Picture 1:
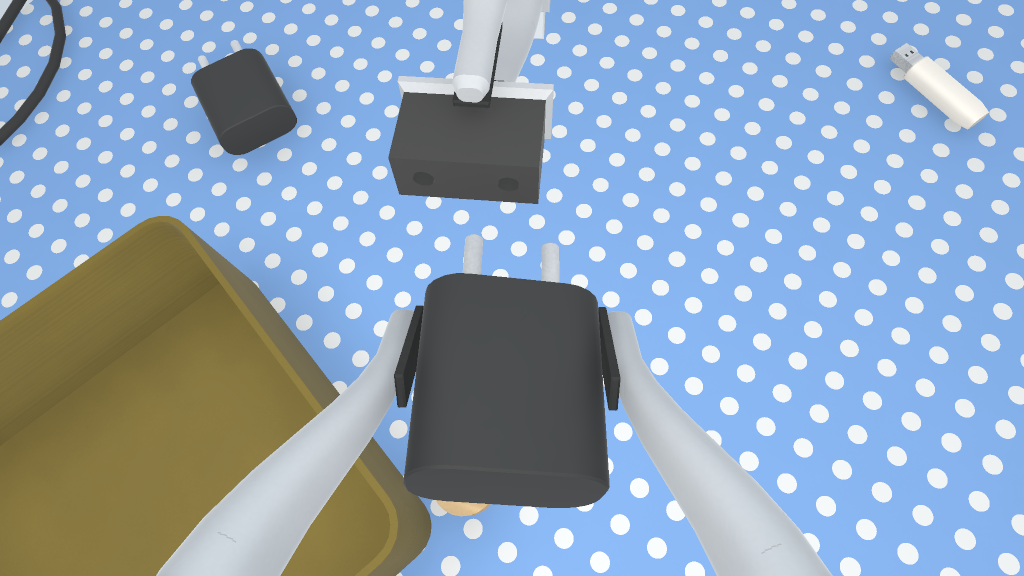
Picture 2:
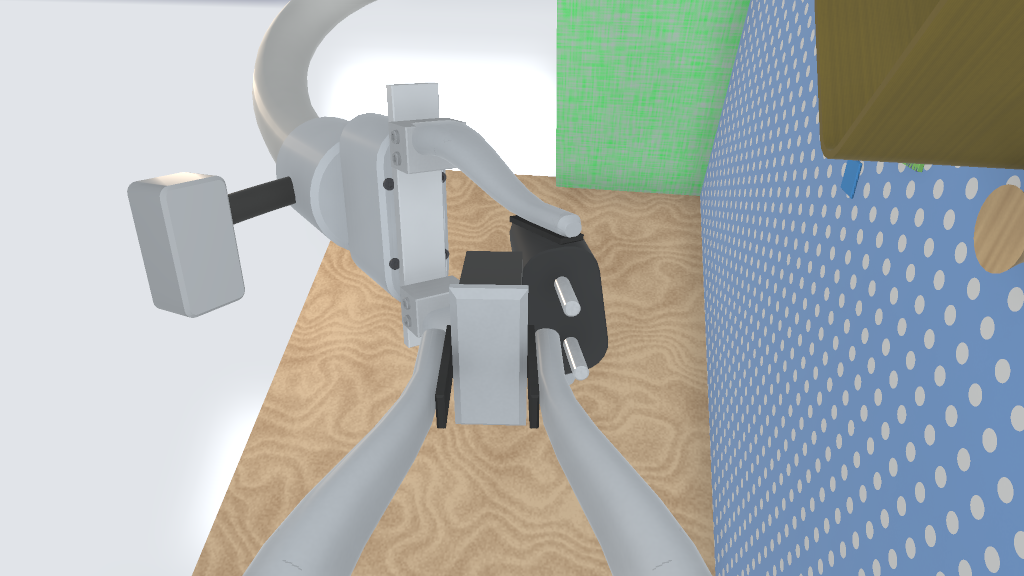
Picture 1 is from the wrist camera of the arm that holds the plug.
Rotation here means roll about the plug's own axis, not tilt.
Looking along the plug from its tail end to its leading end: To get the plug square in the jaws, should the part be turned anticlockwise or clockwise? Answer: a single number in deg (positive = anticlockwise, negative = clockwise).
9.4
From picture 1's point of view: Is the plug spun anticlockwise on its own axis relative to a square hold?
no
